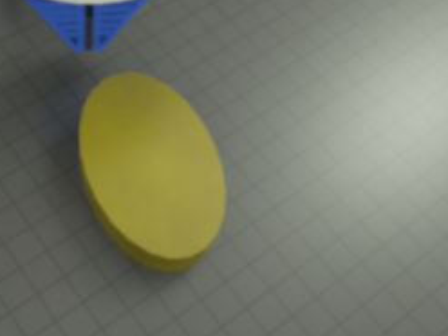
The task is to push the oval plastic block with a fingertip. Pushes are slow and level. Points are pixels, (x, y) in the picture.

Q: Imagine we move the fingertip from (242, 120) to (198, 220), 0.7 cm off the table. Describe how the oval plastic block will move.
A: It slides, and turns clockwise by about 35° (seen from above).
